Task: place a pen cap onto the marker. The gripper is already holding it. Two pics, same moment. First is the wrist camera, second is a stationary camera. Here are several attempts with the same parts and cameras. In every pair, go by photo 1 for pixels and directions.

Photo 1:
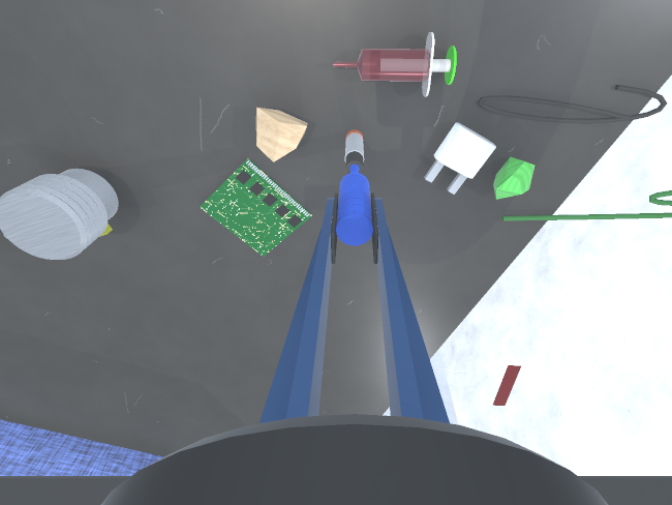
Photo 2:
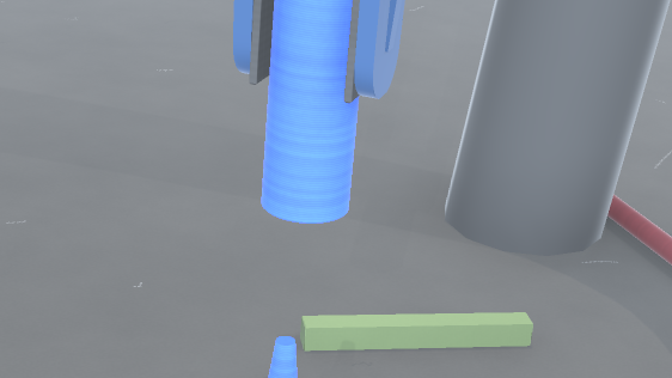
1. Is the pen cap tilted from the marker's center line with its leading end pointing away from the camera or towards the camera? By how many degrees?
0°

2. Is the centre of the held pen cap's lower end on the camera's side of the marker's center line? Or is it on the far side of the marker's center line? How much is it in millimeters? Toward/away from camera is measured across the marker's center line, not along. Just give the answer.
Camera's side, 4.6 mm

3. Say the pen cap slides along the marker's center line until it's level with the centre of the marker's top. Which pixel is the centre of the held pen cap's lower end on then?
(354, 167)

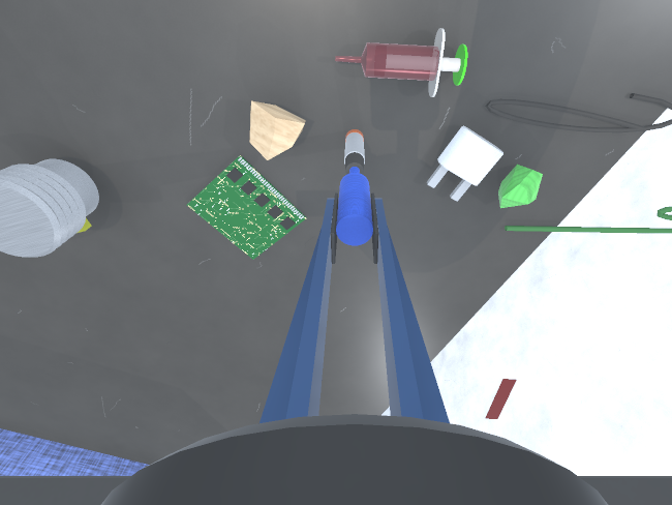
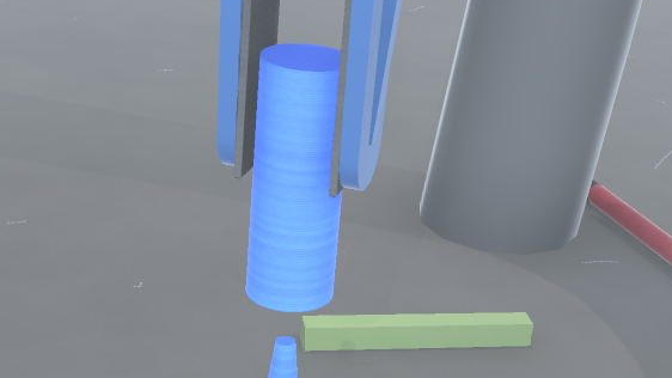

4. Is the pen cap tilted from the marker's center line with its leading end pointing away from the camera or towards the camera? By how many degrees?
0°

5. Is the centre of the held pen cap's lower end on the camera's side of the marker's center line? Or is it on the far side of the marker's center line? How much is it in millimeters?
0.0 mm

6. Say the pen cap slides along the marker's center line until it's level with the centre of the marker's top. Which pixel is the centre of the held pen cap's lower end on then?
(354, 178)

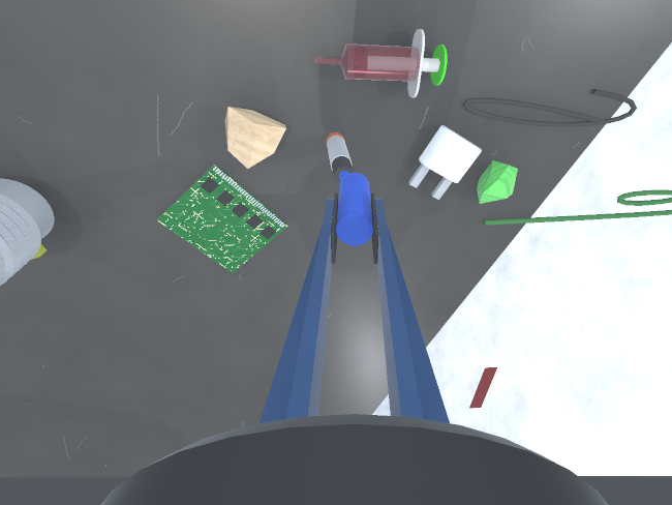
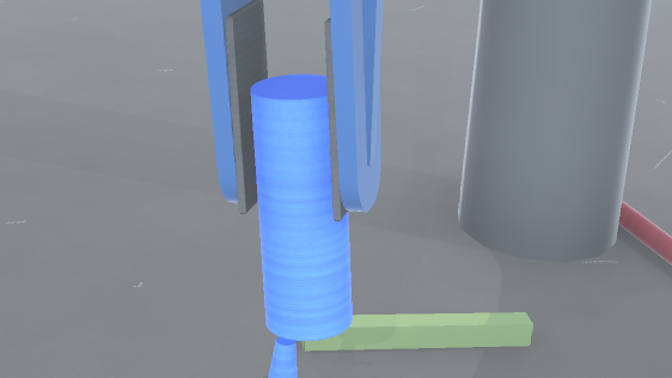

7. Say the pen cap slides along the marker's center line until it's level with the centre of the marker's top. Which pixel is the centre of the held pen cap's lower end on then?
(353, 182)

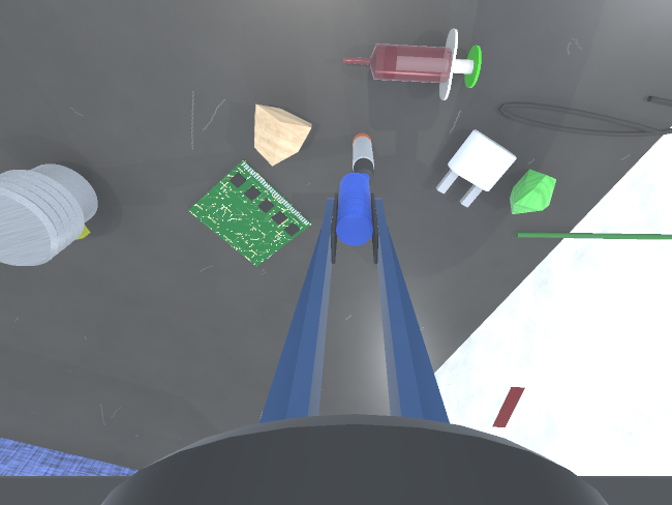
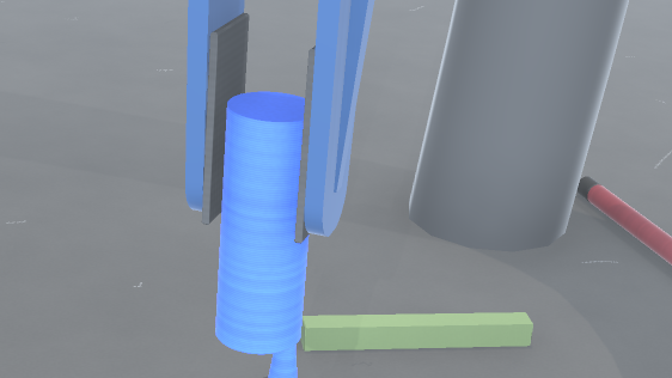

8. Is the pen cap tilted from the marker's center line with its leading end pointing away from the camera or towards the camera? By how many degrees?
0°

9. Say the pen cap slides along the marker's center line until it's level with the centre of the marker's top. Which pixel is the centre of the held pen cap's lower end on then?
(354, 185)

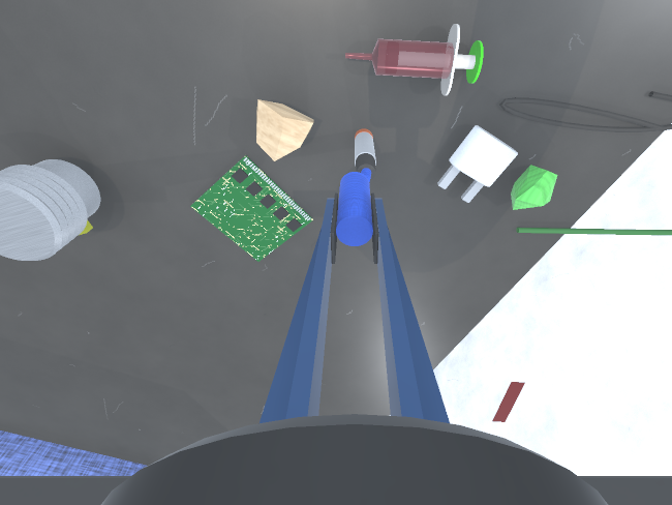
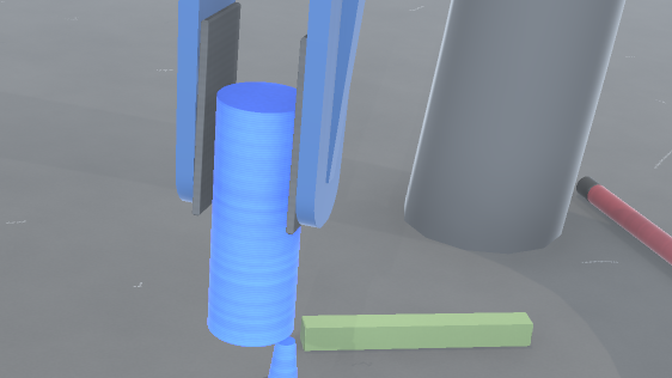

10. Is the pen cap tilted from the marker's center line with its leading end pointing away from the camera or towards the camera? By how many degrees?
Towards, 1°

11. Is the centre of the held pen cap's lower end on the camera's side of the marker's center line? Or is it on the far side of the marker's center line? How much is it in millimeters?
Far side, 1.2 mm

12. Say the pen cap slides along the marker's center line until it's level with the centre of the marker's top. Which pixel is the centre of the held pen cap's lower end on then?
(354, 183)

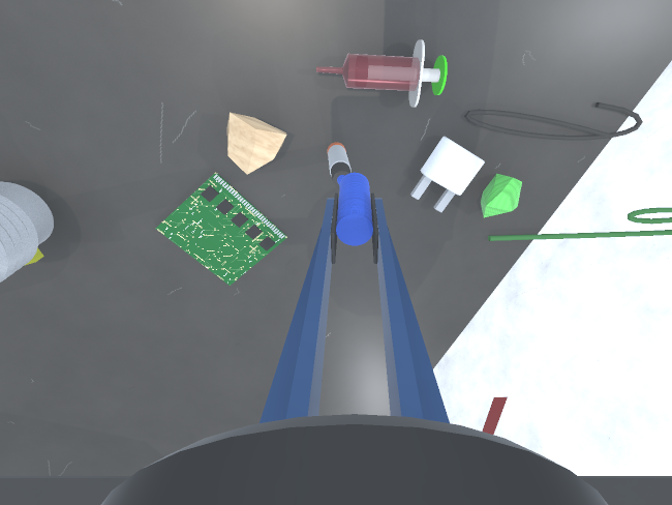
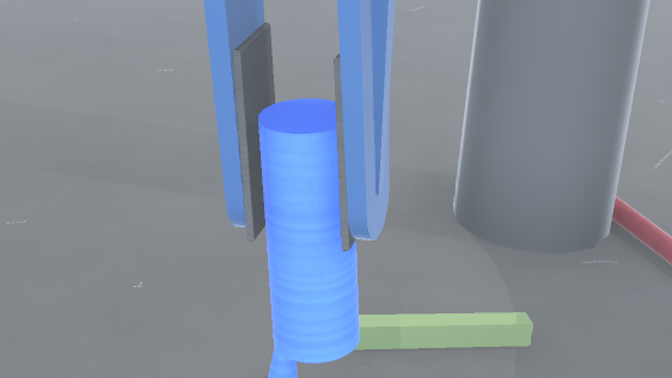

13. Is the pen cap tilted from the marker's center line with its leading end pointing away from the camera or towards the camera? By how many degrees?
Towards, 3°

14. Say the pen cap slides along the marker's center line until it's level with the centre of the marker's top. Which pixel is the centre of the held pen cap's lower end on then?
(354, 185)
